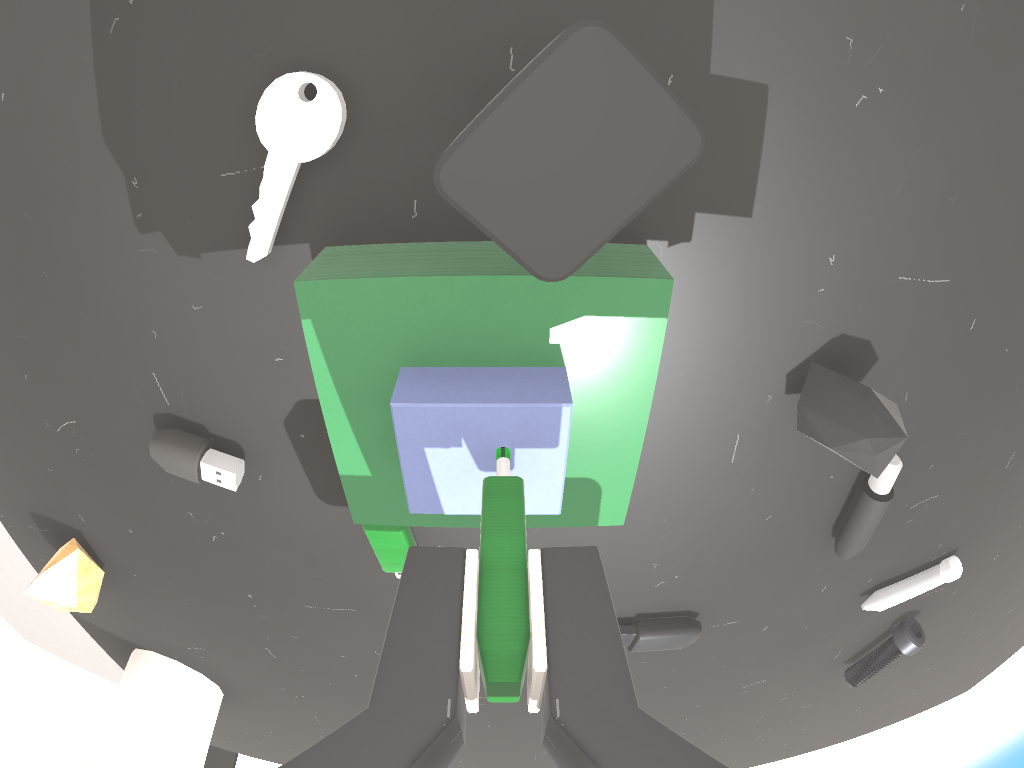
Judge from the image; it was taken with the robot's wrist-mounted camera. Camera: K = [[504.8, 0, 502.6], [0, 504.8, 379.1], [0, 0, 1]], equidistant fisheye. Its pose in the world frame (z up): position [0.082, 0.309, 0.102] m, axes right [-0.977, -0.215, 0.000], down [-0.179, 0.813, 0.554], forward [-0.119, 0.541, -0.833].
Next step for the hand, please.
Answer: It's lined up and straight, so slide it straight in.
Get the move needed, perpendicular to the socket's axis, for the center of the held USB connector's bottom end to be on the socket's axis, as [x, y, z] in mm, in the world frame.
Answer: [0.0, 0.0, 0.0]
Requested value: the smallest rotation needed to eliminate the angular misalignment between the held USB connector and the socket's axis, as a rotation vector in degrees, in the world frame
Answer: [0, 0, 0]
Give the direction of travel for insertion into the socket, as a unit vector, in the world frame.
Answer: [0.00, 0.00, -1.00]
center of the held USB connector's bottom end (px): (503, 472)
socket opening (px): (503, 463)
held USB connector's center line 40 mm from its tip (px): (503, 674)
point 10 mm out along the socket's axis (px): (503, 502)
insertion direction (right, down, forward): [0.00, -0.55, 0.83]
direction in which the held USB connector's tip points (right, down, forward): [0.00, -0.55, 0.83]
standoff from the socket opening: 2.5 mm
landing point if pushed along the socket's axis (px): (503, 463)
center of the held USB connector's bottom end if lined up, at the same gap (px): (503, 472)
